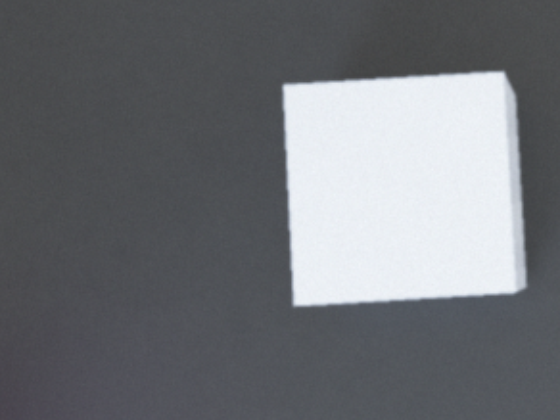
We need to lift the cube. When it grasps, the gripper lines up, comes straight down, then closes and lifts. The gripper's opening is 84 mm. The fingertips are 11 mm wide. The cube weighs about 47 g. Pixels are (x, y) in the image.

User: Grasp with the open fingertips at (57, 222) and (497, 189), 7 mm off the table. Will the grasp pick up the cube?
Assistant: No.
